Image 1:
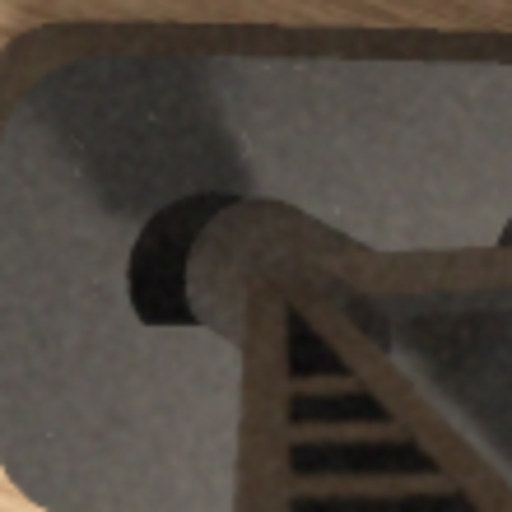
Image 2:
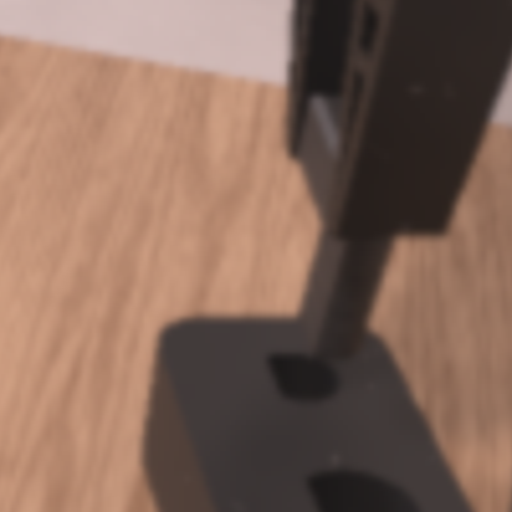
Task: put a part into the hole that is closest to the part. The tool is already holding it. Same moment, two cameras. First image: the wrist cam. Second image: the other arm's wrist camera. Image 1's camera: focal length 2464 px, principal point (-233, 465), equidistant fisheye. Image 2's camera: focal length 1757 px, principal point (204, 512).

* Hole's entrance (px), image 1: (209, 274)
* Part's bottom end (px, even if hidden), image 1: (254, 271)
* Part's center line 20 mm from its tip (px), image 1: (366, 342)
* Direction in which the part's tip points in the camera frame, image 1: [-0.20, -0.31, 0.93]
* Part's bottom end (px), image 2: (325, 336)
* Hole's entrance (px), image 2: (298, 376)
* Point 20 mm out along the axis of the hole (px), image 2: (322, 263)
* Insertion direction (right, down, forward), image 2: [-0.14, 0.77, 0.62]
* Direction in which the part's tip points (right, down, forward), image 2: [-0.16, 0.64, 0.75]
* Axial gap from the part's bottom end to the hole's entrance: 8.4 mm
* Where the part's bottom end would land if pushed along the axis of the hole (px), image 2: (314, 382)
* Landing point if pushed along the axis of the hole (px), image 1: (231, 247)
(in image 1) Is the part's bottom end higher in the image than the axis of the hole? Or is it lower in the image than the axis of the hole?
Higher
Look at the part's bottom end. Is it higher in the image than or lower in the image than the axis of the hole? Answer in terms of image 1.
Higher
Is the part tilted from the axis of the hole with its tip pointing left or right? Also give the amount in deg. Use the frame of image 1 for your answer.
Left, 10.6°
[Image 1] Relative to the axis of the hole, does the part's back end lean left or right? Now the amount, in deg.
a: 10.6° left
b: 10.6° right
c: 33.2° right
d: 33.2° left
b
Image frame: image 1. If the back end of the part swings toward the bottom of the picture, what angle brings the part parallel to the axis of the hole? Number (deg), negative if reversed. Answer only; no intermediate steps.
-1.3
